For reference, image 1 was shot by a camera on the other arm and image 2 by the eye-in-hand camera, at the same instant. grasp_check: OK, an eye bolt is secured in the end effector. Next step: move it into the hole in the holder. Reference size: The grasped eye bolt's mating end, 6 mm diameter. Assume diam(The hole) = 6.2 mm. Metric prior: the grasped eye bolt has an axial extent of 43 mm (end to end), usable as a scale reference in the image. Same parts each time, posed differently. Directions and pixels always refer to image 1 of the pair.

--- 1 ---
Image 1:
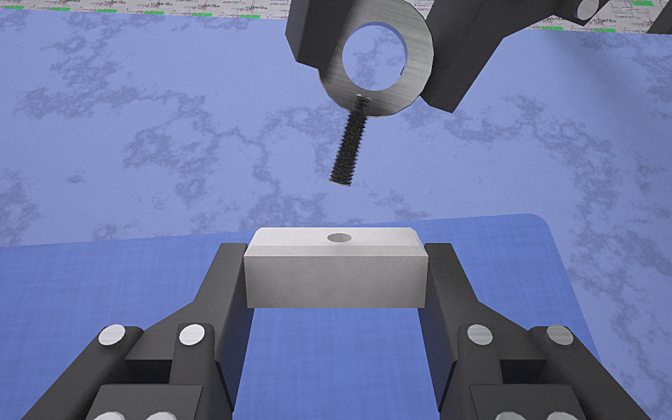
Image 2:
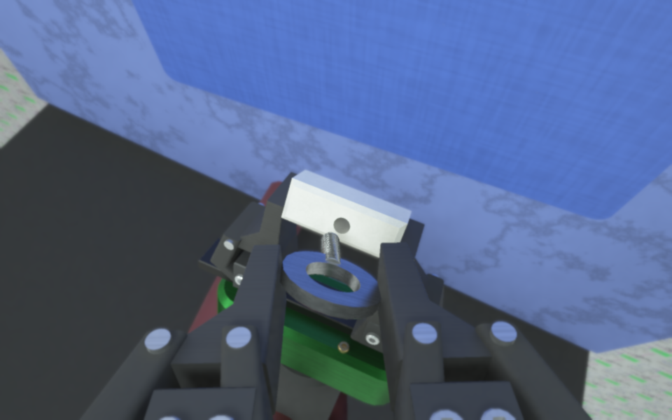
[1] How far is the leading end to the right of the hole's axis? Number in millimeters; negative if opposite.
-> 0
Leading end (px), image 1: (339,183)
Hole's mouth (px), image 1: (339,237)
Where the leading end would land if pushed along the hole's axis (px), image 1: (339,237)

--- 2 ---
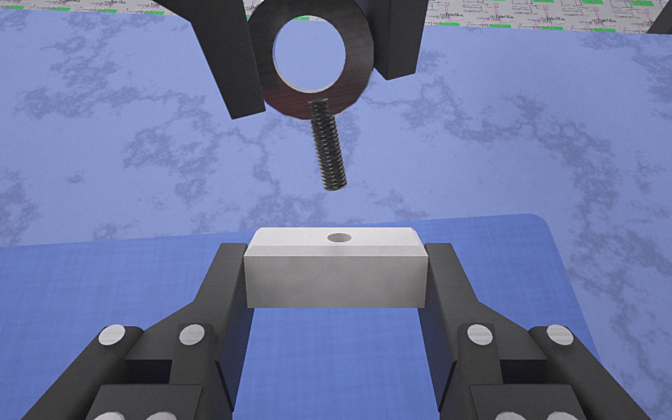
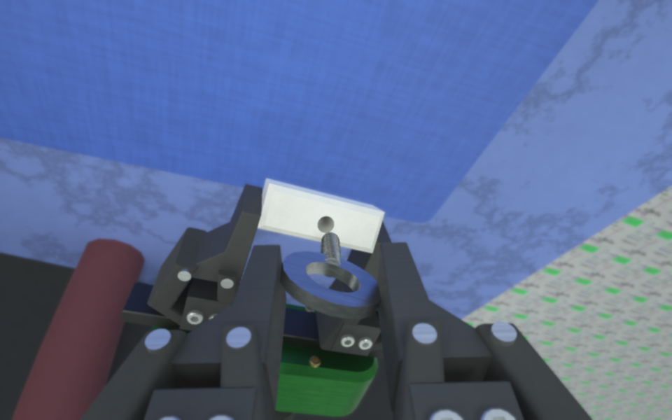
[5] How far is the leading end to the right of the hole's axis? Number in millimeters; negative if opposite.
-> -1
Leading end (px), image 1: (335,186)
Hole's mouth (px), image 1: (339,237)
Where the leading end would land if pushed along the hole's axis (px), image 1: (335,241)

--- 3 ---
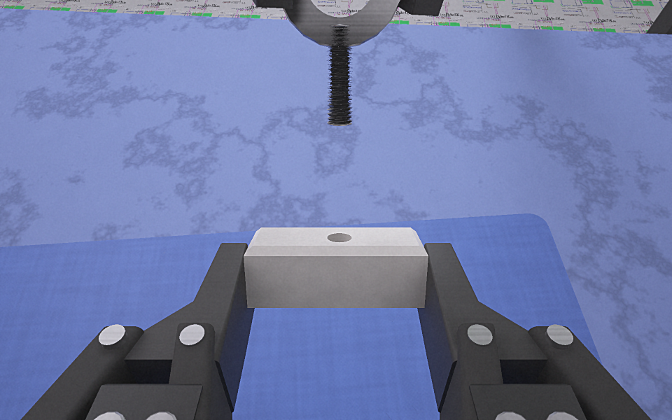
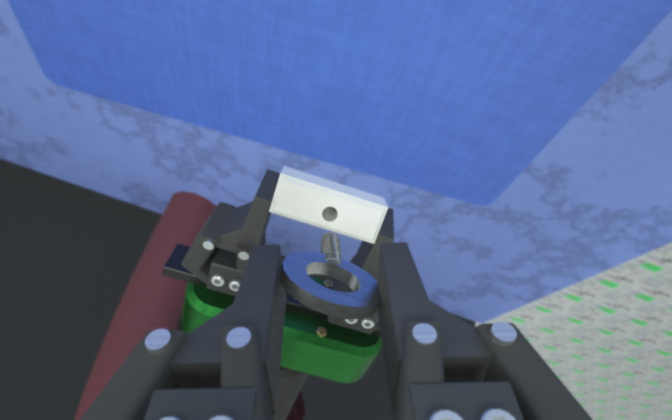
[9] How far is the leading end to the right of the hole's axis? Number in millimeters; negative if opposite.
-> 0
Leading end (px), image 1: (339,124)
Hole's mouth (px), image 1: (339,237)
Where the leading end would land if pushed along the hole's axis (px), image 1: (339,237)
